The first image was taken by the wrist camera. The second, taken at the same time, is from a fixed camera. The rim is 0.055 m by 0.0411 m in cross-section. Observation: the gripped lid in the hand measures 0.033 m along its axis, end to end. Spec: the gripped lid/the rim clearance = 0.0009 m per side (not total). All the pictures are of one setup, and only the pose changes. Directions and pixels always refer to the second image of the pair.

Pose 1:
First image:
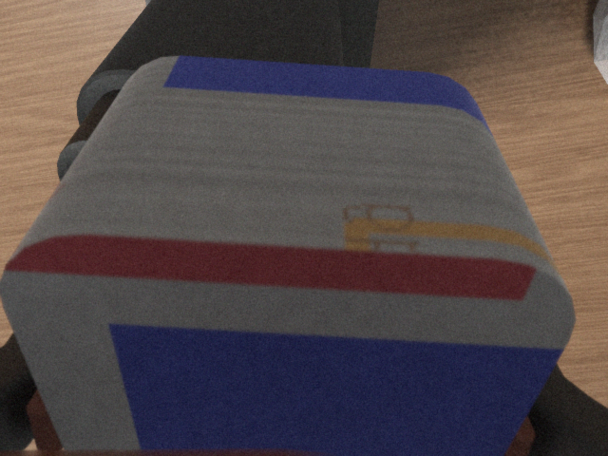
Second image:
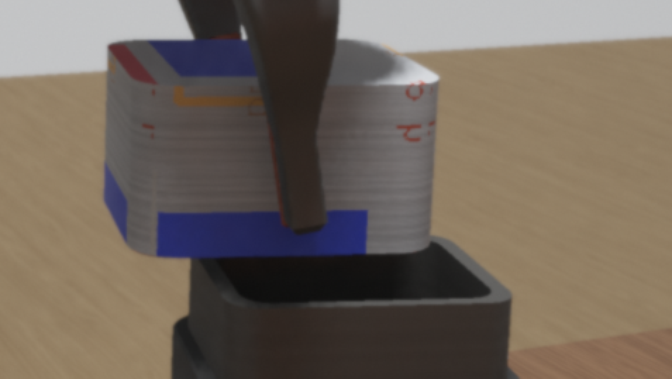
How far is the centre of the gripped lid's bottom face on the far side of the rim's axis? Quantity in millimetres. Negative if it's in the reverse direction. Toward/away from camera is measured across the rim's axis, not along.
11
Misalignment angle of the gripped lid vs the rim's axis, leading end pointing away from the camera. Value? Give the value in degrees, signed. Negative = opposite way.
0.0
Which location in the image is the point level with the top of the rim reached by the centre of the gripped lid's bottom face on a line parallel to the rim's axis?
(259, 245)

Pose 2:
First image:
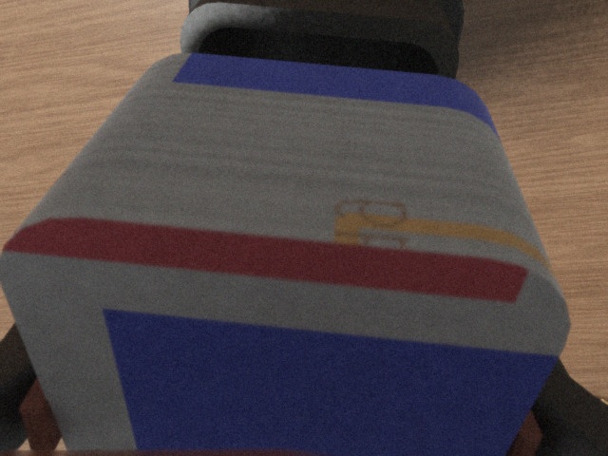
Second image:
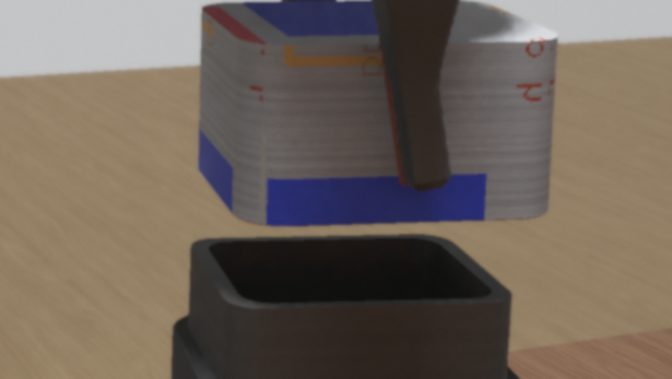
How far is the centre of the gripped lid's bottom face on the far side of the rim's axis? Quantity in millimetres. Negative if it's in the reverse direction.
1
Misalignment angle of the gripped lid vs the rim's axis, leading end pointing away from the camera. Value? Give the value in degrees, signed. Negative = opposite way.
0.3
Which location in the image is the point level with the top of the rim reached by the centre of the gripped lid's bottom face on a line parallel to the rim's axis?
(361, 267)
